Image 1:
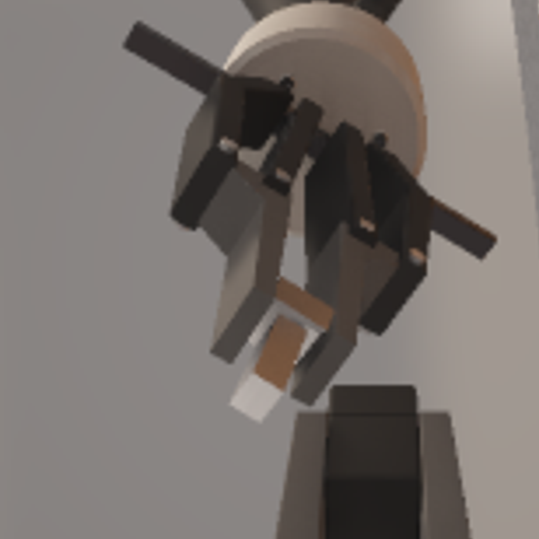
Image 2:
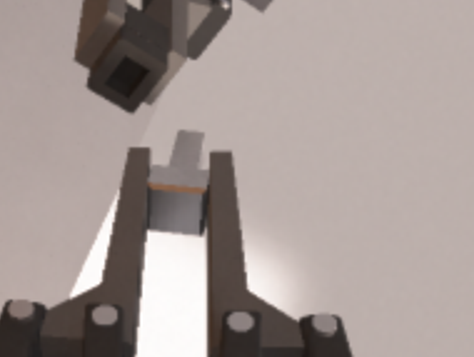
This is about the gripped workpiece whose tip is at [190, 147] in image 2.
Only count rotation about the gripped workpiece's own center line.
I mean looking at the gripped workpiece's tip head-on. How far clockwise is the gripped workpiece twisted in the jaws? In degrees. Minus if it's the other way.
0
